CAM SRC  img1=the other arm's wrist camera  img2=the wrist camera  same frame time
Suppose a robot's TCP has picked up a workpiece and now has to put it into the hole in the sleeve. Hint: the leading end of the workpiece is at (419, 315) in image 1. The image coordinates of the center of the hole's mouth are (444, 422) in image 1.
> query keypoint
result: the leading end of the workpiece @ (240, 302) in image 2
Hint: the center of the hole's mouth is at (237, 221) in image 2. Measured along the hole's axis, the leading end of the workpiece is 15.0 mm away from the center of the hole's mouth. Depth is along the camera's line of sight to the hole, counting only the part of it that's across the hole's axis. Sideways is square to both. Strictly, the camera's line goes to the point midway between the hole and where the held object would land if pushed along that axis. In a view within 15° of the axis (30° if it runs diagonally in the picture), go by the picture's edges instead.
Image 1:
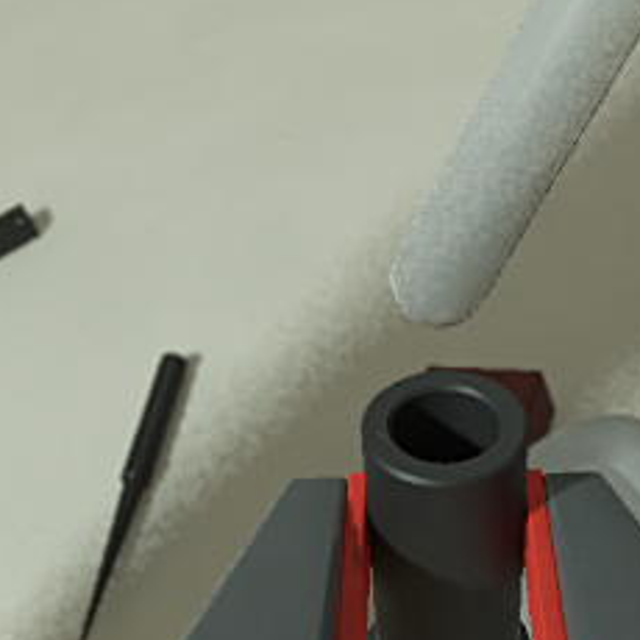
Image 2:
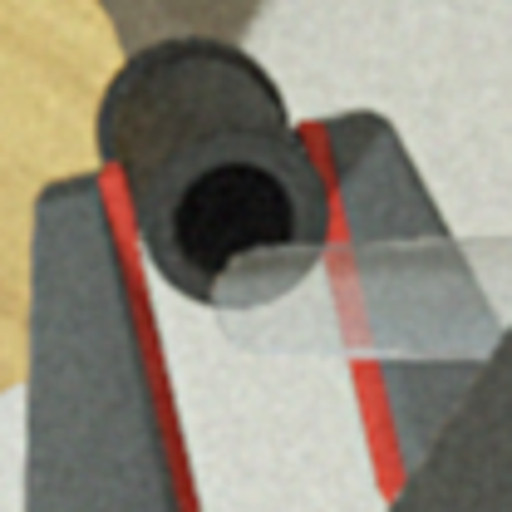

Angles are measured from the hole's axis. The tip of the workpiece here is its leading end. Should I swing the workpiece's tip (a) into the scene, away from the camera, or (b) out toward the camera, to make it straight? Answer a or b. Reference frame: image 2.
b

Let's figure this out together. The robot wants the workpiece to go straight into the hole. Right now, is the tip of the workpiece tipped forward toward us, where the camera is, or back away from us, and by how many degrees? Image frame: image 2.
Back away from us, 3.2 degrees.

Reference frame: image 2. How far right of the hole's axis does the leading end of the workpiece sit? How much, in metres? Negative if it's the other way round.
-0.0026

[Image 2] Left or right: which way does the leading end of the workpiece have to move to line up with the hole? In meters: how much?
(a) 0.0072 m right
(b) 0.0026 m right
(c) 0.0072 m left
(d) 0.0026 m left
b

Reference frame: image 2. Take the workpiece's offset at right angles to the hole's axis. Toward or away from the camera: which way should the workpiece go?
Toward the camera

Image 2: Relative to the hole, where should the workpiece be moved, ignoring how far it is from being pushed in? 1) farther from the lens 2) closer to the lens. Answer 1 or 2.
2

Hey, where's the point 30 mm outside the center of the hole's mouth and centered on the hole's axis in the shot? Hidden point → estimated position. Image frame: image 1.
(440, 149)

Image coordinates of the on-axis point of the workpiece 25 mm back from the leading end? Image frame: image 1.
(563, 60)

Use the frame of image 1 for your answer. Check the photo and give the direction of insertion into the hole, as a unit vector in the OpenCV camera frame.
[0.04, 0.74, 0.67]

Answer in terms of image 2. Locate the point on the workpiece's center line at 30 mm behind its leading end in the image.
(470, 297)

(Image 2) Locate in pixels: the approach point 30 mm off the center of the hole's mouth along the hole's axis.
(286, 320)

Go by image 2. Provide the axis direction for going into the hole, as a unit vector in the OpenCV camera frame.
[-0.33, -0.18, 0.93]

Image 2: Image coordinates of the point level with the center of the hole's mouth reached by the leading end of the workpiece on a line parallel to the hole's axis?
(218, 254)

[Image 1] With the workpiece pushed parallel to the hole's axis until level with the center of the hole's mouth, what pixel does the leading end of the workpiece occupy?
(422, 440)

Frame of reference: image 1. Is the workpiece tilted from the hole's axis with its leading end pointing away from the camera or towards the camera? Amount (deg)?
towards, 9.5°

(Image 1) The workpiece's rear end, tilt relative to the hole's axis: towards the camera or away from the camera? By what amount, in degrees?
away, 9.5°
